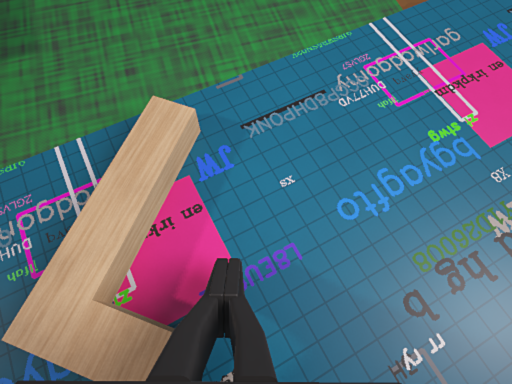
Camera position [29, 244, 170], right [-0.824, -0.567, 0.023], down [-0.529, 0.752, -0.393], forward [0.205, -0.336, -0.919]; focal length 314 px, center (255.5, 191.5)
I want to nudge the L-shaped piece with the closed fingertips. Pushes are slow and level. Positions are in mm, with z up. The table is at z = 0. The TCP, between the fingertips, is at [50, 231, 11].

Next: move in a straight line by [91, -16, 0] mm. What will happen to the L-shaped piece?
It slides, and turns counterclockwise by about 25° (seen from above).

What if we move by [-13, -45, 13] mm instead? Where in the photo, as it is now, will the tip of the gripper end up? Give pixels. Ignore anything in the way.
[302, 212]
